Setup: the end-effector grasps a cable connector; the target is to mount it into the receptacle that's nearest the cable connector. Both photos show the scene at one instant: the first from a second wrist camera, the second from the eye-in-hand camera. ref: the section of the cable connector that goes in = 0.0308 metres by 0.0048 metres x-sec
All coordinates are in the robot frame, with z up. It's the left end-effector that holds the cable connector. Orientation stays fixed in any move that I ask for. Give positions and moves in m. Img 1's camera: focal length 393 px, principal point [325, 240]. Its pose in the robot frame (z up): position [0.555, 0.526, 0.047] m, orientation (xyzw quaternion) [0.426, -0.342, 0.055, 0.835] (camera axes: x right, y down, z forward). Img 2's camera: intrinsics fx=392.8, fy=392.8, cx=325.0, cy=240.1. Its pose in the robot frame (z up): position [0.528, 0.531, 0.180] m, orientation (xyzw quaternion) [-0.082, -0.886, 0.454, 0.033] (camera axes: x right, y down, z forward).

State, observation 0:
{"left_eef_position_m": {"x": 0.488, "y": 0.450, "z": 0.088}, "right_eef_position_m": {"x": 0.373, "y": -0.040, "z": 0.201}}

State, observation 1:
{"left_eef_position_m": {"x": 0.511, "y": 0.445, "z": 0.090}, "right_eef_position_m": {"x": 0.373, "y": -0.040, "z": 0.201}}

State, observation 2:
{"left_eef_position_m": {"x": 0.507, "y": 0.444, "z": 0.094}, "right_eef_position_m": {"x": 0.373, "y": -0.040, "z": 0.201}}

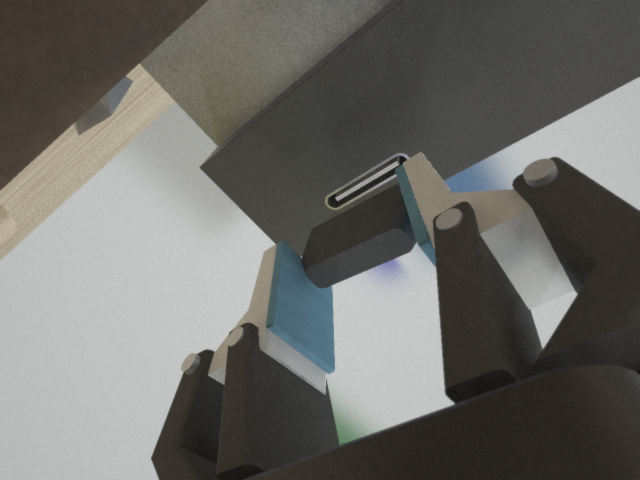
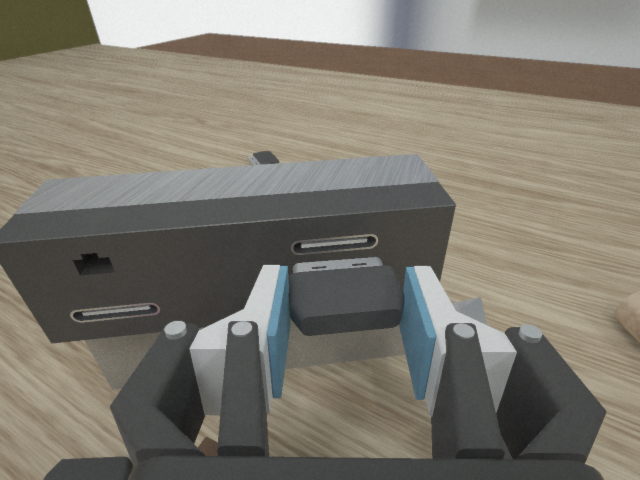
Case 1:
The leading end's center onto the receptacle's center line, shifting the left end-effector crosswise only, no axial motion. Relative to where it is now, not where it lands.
{"x": -0.001, "y": 0.000, "z": -0.001}
